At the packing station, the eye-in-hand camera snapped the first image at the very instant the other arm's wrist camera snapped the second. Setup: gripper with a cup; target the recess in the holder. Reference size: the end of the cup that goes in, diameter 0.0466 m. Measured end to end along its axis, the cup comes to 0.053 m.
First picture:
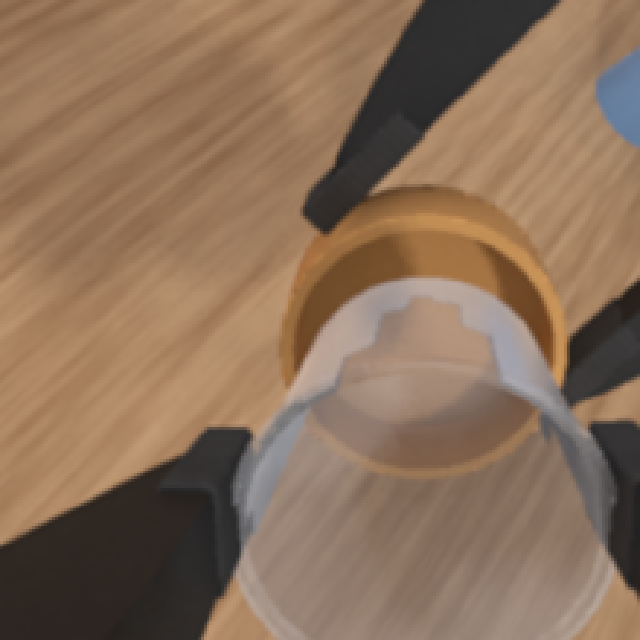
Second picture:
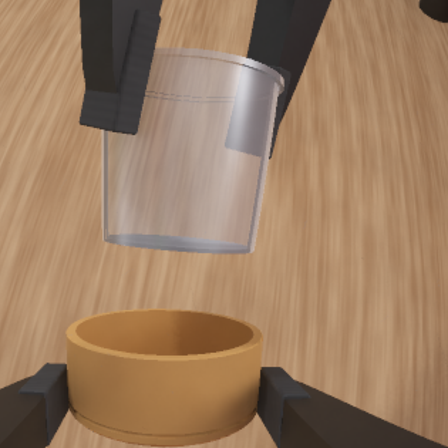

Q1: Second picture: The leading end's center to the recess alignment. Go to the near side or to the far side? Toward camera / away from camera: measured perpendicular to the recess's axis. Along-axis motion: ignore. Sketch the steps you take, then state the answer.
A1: The second picture: leading end at (178, 244), recess at (164, 328)
The first picture: leading end at (425, 394), recess at (424, 356)
Let g be the gap along the axis, d the offset away from the second picture's camera, and s the offset to the right in the second picture
s ≈ 3.6 mm
In the second picture it looks 26.1 mm out along the axis: 0.97 g + 0.25 d = 26.1
In the first picture it looks -0.2 mm across the axis (right is positive): -0.74 d - 0.67 s = -0.2
Solving: g = 27.7 mm, d = -3.0 mm
Answer: far side
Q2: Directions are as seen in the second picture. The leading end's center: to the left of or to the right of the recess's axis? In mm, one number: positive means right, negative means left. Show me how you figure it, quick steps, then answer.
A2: Leading end at (178, 244), recess at (164, 328)
Gap along the axis ≈ 27.7 mm
Pushed straight in, it lands at (175, 331)
Its miss has a component of 11.2 px right
Scale that way ≈ 3.12 px/mm
Offset = 11.2 / 3.12 = 3.6 mm
Answer: +3.6
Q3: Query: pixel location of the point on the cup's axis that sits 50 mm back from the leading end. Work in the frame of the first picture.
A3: (423, 536)
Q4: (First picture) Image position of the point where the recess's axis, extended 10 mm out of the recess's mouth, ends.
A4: (425, 376)
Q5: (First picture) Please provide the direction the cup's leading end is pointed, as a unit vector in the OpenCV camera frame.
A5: [-0.01, -0.31, 0.95]
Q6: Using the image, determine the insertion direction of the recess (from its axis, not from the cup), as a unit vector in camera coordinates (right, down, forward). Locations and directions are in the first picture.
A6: [-0.04, -0.35, 0.94]
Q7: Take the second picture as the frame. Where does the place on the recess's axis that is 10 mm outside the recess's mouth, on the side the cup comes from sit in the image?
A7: (165, 298)
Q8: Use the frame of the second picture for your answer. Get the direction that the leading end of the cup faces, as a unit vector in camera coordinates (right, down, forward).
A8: [-0.07, 0.98, 0.21]
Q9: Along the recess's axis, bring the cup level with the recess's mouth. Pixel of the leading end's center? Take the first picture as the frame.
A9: (422, 336)
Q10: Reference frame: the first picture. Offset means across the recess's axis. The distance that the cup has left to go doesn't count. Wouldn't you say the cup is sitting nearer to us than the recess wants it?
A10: Yes
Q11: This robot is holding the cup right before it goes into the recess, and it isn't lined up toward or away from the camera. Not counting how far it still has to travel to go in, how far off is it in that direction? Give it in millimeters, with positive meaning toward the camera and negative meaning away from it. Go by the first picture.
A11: +4.7 mm
